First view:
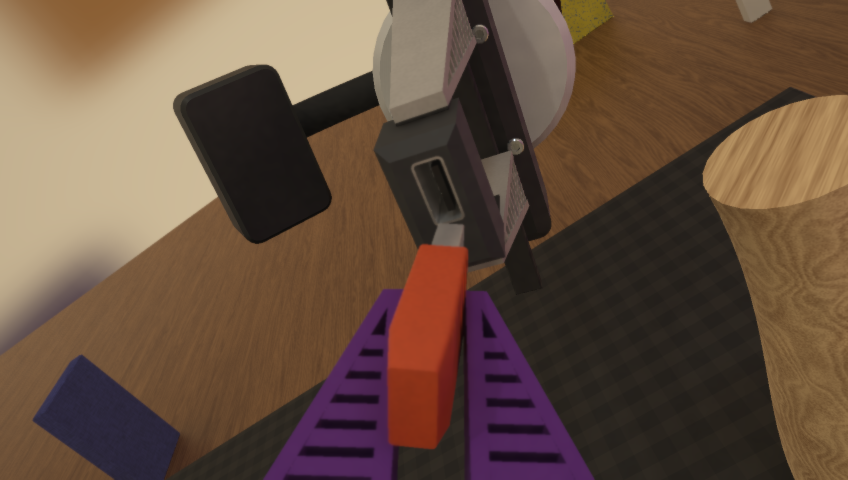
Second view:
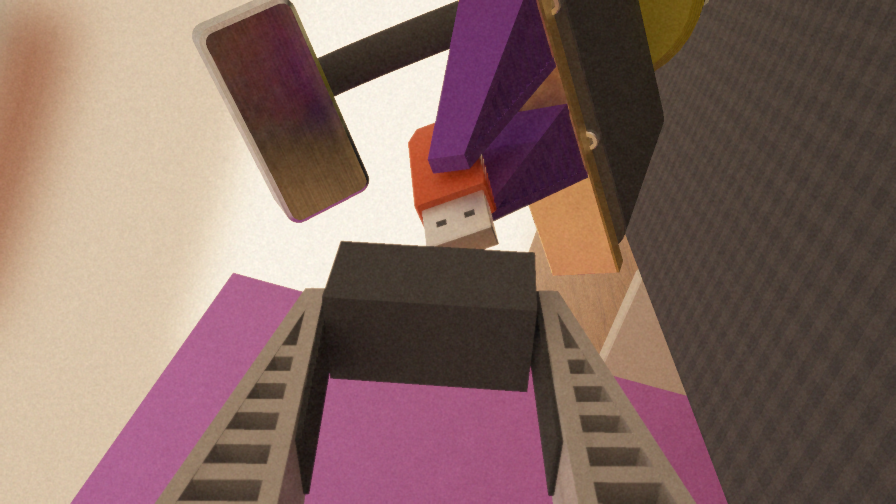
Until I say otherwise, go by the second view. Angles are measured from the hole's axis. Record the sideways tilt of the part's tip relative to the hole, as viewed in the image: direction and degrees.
Right, 9°
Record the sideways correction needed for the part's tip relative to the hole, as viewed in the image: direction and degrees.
Left, 9°
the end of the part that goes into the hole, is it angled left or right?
right
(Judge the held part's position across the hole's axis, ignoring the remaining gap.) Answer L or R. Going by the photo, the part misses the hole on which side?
R
